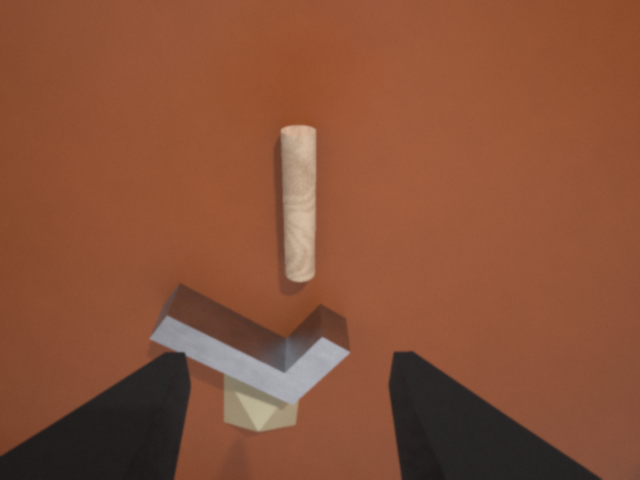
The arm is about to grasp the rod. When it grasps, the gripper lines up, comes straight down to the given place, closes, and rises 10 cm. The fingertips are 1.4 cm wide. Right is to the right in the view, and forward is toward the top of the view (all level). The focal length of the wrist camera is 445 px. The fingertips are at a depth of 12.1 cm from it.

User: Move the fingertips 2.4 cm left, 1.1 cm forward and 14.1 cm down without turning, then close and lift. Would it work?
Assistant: No.

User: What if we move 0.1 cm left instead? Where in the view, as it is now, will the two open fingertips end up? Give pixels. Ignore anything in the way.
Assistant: (186, 368) and (388, 367)

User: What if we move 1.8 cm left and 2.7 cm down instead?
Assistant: (148, 304) and (320, 304)

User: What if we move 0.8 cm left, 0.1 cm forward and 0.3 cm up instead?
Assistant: (152, 375) and (362, 374)

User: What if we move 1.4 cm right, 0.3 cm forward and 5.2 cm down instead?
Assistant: (257, 251) and (406, 252)

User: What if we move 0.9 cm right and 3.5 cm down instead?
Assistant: (236, 288) and (398, 288)

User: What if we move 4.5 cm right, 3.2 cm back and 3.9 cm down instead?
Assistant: (342, 345) and (483, 344)

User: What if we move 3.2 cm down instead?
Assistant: (209, 293) and (374, 294)
